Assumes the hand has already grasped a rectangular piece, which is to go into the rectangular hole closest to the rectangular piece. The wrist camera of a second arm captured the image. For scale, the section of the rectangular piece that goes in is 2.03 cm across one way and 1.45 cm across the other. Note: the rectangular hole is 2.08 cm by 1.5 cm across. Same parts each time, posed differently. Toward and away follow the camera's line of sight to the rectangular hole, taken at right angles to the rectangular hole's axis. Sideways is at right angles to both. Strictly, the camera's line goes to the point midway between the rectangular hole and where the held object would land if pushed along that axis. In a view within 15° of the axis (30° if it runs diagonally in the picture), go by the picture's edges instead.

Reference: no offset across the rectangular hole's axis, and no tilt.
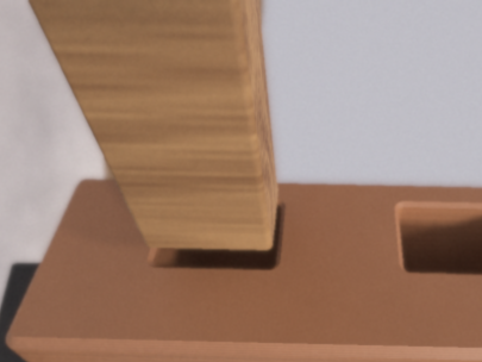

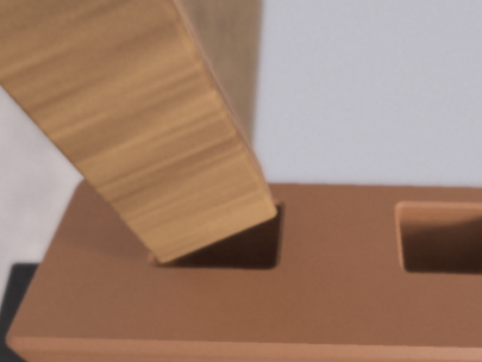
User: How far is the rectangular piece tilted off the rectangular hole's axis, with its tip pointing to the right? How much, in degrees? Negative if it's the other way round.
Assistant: 15
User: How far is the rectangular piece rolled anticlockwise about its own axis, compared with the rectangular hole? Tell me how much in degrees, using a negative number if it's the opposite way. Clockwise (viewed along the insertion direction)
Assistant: 18
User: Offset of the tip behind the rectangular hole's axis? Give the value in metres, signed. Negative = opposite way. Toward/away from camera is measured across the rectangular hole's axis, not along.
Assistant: 0.0000

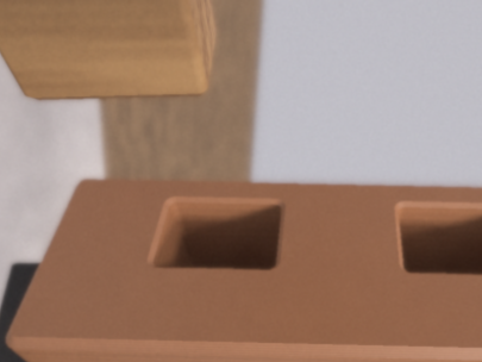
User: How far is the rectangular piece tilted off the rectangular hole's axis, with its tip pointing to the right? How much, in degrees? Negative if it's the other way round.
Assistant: 0
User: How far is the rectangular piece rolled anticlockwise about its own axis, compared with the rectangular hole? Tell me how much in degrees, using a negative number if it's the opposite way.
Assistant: 4

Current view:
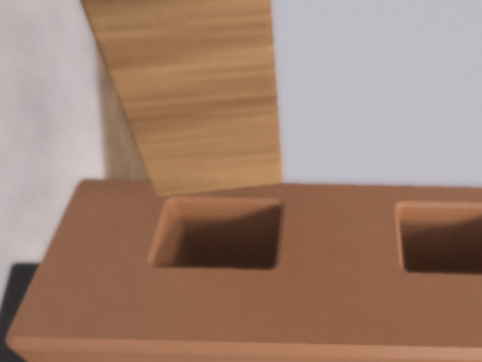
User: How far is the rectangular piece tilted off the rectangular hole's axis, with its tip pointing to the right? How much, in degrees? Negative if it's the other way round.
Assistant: -1
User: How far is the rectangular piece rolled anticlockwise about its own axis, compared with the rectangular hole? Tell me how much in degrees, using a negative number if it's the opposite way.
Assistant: 11
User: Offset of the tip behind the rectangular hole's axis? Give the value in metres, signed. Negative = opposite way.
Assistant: 0.0062

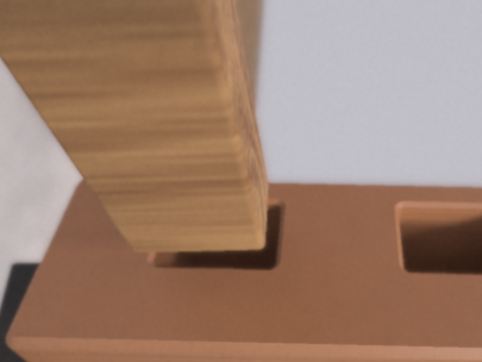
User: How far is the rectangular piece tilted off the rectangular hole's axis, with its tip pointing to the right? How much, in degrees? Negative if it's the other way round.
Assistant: 3
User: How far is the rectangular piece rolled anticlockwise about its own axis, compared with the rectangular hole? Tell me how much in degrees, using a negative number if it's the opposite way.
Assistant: 2
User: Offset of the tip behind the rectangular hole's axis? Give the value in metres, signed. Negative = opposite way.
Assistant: -0.0022

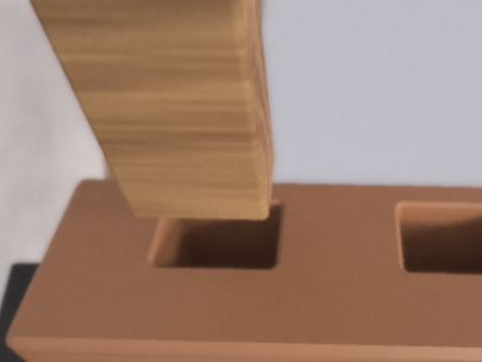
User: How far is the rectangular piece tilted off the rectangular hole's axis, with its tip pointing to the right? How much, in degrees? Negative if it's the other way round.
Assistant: 0
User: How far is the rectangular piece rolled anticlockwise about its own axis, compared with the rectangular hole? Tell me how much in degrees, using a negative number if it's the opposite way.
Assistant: 0
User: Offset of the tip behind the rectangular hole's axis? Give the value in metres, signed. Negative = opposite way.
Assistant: 0.0002

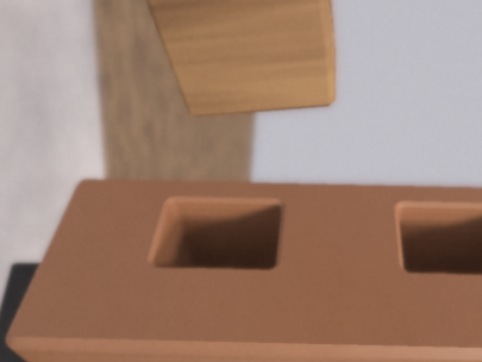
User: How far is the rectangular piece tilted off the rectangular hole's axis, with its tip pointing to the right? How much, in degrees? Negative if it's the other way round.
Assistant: 6
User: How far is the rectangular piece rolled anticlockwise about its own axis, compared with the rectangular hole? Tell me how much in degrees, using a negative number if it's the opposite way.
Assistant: 0
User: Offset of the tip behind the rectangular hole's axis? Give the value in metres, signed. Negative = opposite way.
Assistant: 0.0053

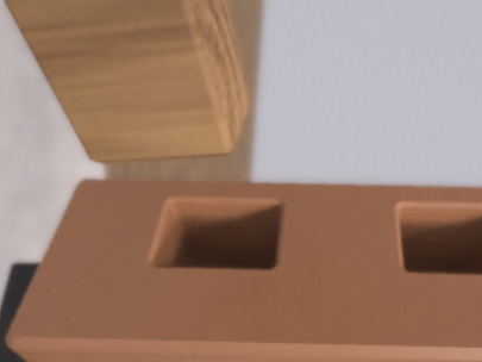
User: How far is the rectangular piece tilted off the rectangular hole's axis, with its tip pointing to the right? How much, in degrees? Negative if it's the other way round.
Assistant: 3
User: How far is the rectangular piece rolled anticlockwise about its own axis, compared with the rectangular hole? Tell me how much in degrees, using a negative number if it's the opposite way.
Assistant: -2
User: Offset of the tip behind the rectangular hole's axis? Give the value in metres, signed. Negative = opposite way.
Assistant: 0.0029
